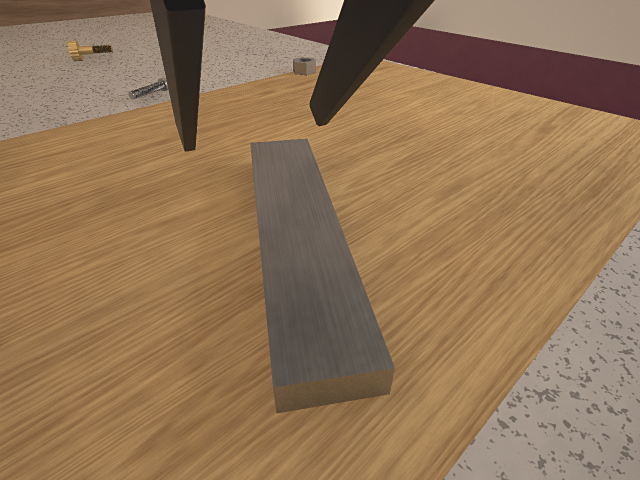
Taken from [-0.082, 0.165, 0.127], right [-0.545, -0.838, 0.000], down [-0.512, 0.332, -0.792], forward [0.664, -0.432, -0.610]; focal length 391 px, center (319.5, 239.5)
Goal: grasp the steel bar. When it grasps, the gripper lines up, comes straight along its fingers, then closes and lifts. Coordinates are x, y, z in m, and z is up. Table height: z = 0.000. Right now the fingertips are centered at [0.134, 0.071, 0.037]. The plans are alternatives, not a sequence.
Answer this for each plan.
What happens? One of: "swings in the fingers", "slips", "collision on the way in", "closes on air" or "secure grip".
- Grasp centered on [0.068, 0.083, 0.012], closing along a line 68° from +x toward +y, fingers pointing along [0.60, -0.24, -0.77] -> secure grip
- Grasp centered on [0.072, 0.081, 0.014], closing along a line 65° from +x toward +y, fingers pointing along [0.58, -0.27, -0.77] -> secure grip
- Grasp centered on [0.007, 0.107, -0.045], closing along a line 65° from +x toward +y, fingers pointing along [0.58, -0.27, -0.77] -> collision on the way in
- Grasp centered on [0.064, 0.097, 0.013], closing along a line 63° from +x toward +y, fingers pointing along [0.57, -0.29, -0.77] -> secure grip
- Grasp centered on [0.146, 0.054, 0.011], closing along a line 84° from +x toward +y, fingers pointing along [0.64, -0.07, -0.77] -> swings in the fingers
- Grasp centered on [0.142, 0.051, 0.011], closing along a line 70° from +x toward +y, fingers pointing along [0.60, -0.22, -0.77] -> swings in the fingers
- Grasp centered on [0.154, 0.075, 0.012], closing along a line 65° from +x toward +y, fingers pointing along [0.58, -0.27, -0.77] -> collision on the way in
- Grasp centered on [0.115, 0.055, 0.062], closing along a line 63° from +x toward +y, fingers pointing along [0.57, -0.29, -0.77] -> closes on air
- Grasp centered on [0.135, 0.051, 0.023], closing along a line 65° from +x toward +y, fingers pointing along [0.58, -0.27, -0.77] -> closes on air
